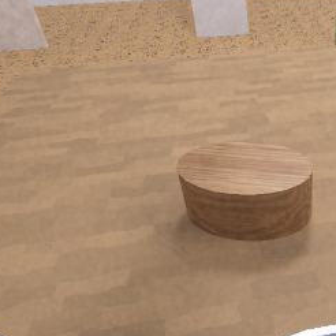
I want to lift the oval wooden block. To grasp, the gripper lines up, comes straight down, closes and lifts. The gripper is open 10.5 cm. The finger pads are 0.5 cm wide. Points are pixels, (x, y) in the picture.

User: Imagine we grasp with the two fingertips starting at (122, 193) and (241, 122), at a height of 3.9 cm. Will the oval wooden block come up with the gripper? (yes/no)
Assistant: no
